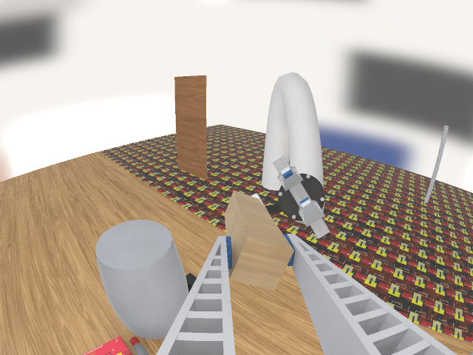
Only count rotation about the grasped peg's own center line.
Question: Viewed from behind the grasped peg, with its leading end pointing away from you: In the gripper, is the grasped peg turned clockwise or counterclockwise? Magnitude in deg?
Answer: Clockwise, 20°
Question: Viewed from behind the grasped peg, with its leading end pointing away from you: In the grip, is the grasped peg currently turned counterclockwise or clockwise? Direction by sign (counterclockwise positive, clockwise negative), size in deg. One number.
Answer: -20
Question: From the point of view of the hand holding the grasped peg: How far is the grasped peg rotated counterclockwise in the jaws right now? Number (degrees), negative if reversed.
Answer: -20
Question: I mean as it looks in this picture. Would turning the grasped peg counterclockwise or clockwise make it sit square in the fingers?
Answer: Counterclockwise
